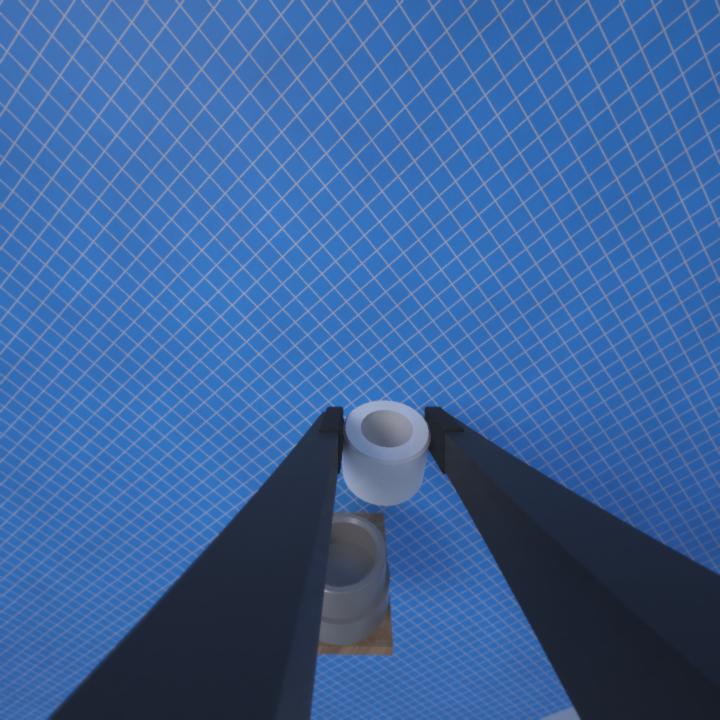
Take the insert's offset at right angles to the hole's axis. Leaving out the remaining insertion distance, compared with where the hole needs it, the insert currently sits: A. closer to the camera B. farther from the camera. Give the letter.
A
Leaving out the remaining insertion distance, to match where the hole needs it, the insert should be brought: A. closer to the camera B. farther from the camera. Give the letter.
B
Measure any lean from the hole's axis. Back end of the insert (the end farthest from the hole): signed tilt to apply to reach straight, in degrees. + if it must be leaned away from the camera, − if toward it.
12°
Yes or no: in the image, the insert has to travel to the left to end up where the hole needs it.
Yes
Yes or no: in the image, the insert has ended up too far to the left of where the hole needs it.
No
